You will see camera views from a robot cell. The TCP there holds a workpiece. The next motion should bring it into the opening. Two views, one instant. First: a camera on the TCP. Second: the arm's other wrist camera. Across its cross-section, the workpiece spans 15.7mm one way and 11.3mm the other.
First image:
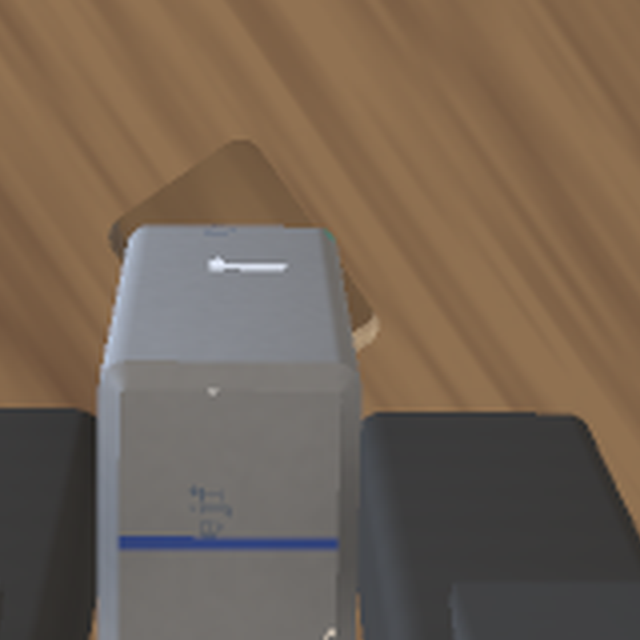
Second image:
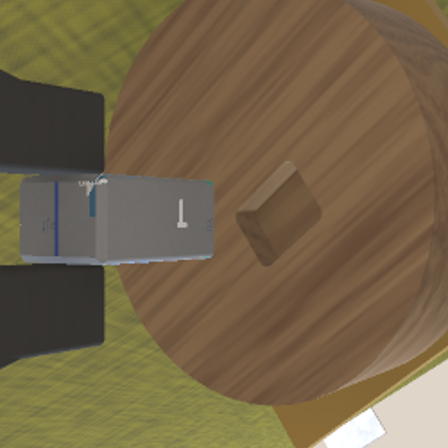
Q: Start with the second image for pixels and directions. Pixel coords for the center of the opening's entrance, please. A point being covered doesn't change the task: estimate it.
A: (277,214)

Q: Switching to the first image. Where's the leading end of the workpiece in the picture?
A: (230,360)

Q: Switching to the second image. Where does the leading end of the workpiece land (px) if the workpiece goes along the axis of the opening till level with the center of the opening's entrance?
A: (272,211)

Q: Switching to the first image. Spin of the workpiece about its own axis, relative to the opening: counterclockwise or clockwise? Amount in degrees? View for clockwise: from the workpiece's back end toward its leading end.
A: clockwise, 36°

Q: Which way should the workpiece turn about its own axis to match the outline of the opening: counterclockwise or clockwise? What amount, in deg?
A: counterclockwise, 36°

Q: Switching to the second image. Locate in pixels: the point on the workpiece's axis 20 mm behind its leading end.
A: (72,219)

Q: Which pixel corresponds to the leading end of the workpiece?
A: (176,219)

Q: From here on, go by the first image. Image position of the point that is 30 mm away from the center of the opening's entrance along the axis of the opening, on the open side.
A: (210,418)

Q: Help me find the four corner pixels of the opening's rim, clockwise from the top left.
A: (99,231), (246,130), (387,330), (240,430)

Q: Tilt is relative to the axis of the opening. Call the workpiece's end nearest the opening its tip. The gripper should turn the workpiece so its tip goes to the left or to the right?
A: So the tip goes to the right.

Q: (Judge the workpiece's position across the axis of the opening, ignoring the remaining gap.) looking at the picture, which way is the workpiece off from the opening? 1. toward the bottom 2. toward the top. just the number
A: 2

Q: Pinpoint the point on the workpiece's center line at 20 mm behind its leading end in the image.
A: (228,518)

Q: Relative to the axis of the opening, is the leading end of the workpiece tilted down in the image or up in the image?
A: up

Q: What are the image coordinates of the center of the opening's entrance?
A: (243,281)

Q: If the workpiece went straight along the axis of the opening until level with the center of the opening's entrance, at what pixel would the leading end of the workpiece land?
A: (251,267)

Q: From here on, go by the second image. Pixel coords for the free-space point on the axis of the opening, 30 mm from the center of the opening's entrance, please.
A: (143,226)

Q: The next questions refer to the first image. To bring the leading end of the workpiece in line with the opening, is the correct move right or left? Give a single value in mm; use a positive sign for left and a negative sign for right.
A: +0.6

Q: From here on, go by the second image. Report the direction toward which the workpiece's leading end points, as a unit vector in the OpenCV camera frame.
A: [0.49, 0.00, 0.87]
